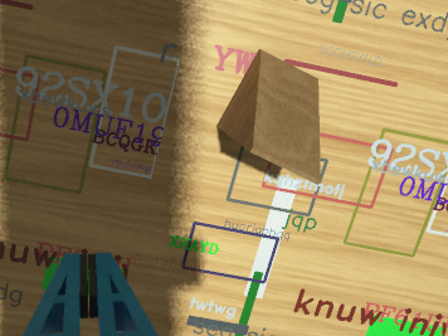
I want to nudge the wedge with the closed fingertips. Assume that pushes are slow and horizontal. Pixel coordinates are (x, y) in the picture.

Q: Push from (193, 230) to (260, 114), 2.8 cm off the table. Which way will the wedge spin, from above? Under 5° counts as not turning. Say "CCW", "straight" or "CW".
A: CW
